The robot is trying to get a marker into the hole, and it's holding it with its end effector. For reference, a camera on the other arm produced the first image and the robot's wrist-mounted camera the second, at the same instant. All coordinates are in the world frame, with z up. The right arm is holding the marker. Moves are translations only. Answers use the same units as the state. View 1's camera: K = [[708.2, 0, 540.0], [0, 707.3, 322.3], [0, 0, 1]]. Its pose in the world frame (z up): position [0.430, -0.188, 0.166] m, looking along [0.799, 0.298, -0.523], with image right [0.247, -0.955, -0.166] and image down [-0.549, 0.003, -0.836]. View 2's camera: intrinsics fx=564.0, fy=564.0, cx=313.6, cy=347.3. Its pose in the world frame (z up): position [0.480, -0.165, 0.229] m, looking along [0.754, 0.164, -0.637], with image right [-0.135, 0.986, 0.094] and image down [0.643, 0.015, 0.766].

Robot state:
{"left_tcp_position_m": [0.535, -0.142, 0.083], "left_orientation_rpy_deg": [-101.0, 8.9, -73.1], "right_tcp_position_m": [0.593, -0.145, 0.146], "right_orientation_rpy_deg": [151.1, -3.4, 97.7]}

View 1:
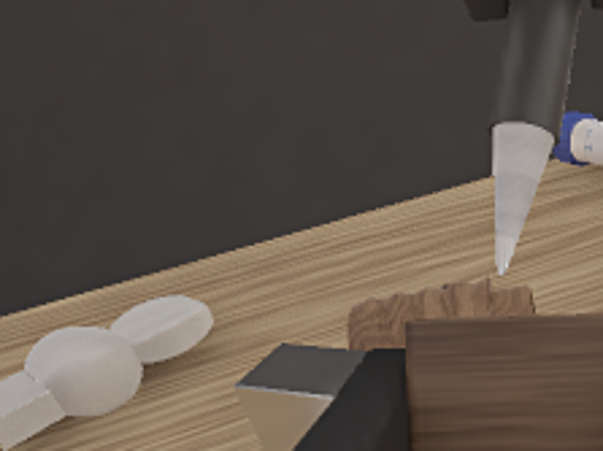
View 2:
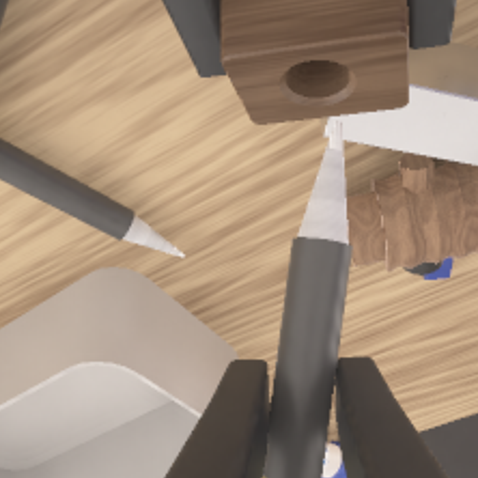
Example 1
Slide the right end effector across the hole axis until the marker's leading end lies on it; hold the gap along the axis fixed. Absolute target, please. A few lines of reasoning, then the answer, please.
Now at [0.593, -0.145, 0.146]
Move by [-0.001, -0.005, 0.001]
x: 0.593 - 0.001 = 0.592
y: -0.145 - 0.005 = -0.150
z: 0.146 + 0.001 = 0.147
Final answer: [0.592, -0.150, 0.147]
